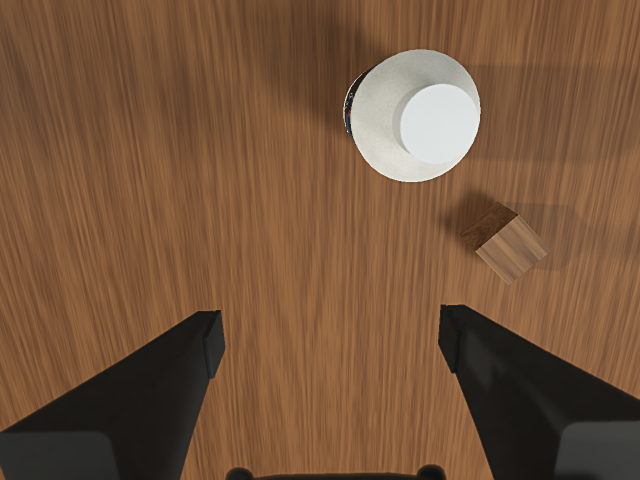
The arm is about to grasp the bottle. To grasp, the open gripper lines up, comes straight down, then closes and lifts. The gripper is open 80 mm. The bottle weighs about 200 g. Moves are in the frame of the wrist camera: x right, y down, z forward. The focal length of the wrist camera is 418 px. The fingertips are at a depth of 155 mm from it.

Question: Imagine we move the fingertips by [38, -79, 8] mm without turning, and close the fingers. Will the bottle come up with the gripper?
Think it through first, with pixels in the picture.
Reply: Open fingertips: [326, 124] and [531, 117]
Their height above the table: 121 mm
Way in: clear.
The fingers overlap it by 13 mm from their tips.
Width at the pads: 27 mm
Once gripped, the pads press on it head-on.
Weight: about 200 g
Center of mass: [401, 115], 1 mm horizontally from the middle of where it's gripped
The pads can hold that.
Answer: Yes.

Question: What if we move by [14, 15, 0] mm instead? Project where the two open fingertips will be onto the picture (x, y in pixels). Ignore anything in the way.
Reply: [259, 368] and [475, 364]

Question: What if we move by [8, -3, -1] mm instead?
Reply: [244, 321] and [460, 315]

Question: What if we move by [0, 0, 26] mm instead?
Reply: [237, 316] and [422, 312]

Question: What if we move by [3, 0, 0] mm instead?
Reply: [231, 329] and [446, 324]
